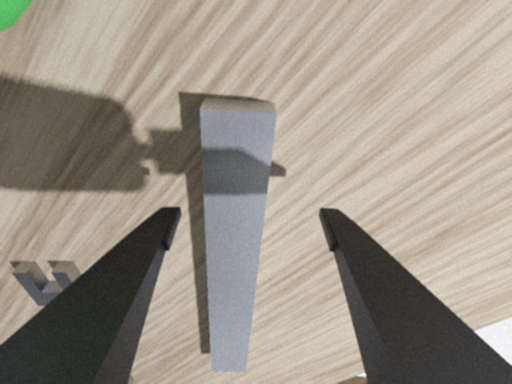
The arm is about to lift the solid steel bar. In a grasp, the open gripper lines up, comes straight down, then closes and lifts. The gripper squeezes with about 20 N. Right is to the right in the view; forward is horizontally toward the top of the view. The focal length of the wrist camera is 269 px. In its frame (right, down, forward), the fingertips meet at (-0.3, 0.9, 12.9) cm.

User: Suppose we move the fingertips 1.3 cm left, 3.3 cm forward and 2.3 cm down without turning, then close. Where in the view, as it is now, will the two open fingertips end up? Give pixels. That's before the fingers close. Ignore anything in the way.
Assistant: (153, 126) and (291, 128)

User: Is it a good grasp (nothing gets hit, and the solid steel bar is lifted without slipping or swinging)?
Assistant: No

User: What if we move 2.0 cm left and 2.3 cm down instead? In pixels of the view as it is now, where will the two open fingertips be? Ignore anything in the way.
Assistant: (153, 184) and (274, 185)
